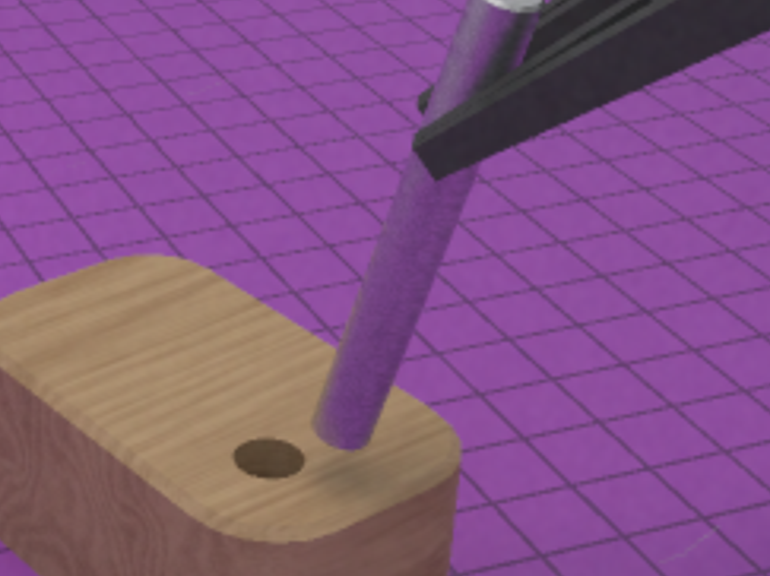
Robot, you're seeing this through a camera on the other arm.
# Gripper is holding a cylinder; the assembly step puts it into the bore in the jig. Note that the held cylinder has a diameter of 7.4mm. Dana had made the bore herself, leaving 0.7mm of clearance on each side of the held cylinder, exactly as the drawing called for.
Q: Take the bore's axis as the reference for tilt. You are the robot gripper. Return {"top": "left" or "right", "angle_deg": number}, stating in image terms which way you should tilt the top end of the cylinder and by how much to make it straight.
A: {"top": "left", "angle_deg": 13}

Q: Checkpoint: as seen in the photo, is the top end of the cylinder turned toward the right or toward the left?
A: right

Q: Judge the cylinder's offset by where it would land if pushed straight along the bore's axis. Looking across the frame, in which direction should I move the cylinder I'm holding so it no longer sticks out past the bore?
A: To the left.

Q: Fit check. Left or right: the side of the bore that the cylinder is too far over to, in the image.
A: Right

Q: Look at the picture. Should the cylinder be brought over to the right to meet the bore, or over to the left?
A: left

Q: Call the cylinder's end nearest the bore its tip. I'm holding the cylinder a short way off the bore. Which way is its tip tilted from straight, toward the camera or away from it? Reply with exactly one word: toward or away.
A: away

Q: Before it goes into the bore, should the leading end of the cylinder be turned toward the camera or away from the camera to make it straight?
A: toward

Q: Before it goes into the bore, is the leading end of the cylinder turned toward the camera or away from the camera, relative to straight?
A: away

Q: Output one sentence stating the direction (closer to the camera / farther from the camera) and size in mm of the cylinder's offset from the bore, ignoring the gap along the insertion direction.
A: The cylinder is 3.0 mm closer to the camera.

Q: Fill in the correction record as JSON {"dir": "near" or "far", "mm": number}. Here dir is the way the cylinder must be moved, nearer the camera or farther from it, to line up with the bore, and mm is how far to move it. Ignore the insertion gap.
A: {"dir": "far", "mm": 3.0}
